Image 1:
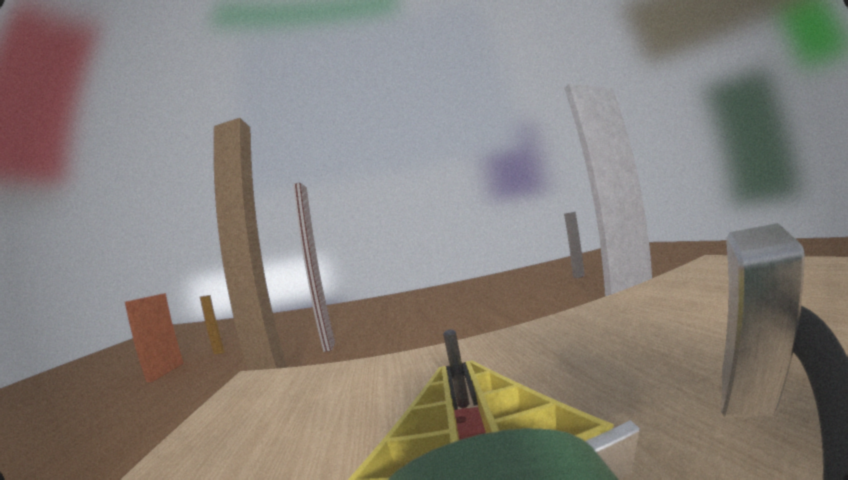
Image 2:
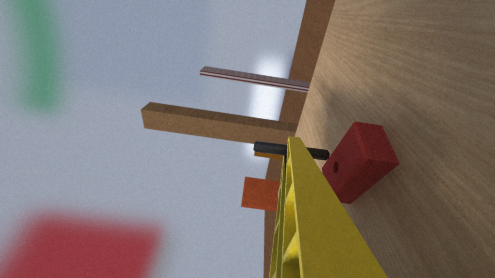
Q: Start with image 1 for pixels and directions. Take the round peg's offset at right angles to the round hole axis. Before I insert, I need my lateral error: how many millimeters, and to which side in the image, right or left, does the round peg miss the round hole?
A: 3.4 mm, right

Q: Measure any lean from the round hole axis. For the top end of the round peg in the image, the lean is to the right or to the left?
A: left

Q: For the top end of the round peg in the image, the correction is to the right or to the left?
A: right

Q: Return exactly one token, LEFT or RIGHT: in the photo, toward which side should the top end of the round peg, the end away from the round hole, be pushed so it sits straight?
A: RIGHT

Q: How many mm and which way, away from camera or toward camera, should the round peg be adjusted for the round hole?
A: 6.4 mm toward the camera.

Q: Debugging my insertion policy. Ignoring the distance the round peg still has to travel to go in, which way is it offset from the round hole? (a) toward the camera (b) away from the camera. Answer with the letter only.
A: b

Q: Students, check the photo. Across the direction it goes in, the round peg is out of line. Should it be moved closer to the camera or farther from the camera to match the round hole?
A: Closer
